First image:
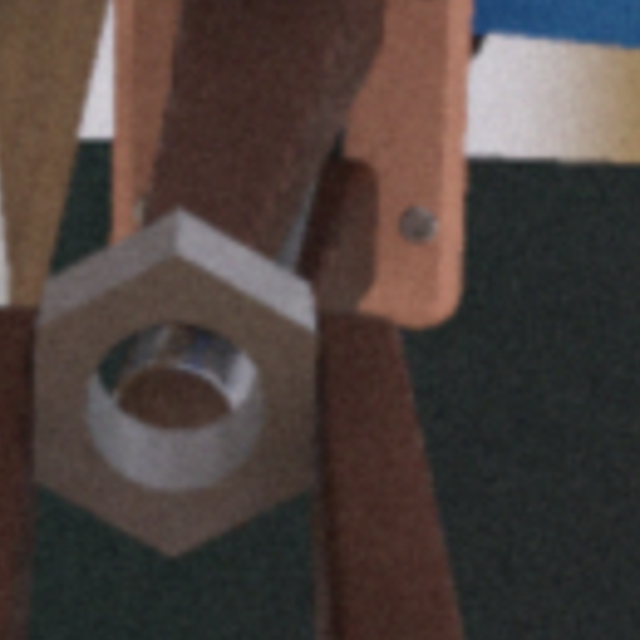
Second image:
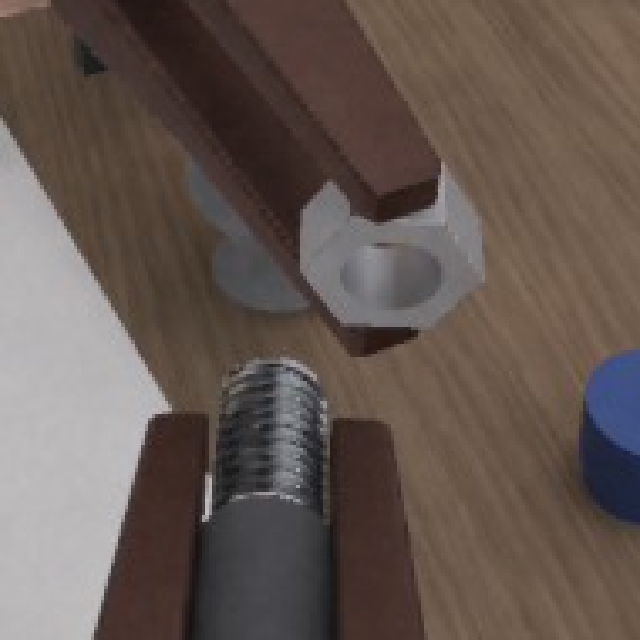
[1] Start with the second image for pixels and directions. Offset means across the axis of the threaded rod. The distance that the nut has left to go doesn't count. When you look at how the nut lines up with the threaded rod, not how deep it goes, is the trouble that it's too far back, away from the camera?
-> No
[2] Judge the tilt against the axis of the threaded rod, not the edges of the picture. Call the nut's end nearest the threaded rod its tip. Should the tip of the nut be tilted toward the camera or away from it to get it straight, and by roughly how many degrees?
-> Toward the camera, 7°
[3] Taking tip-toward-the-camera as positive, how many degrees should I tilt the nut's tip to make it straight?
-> 7 degrees
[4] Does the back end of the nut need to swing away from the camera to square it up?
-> Yes
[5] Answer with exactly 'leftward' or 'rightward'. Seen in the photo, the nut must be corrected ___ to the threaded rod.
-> leftward
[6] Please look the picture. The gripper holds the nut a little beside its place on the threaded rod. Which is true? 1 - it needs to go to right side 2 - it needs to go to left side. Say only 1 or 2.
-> 2
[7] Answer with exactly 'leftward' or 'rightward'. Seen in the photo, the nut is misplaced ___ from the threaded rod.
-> rightward
